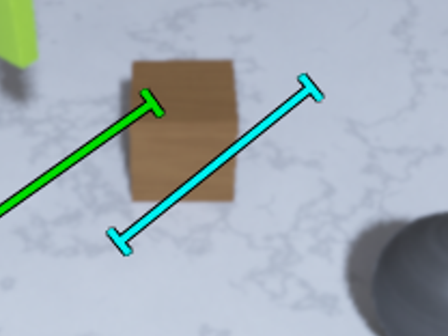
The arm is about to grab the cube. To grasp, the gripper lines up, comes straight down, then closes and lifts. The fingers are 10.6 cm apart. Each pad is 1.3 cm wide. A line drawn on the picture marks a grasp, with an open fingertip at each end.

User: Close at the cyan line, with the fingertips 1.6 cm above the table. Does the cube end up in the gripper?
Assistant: No.
